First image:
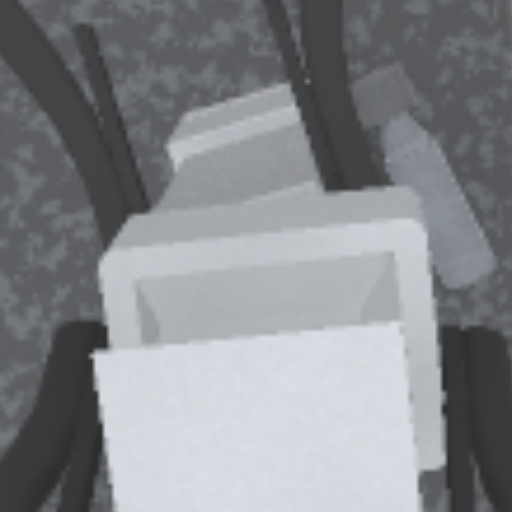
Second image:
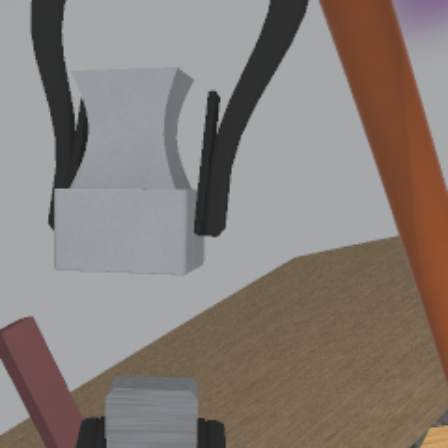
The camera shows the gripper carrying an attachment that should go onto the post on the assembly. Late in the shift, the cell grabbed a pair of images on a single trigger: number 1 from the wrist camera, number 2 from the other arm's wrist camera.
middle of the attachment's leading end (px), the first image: (283, 315)
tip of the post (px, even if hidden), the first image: (247, 270)
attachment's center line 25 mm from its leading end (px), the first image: (273, 373)
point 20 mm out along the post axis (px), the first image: (238, 307)
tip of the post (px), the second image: (153, 382)
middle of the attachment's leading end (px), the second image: (131, 266)
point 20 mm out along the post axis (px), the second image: (154, 309)
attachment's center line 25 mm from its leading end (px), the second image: (133, 171)
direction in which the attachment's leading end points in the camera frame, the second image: [-0.02, 0.96, 0.29]
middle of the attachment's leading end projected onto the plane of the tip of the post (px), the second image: (130, 382)
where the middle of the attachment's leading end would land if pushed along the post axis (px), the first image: (292, 256)

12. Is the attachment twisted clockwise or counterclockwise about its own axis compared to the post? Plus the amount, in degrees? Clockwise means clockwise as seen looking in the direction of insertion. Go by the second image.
clockwise, 11 degrees

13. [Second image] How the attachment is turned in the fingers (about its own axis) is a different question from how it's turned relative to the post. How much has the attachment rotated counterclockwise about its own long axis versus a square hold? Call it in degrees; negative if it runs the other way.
7

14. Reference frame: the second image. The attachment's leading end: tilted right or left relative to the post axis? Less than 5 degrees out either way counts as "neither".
neither

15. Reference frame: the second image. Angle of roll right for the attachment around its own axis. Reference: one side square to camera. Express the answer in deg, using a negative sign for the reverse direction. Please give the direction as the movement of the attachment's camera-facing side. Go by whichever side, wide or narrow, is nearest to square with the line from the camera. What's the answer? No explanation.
-16
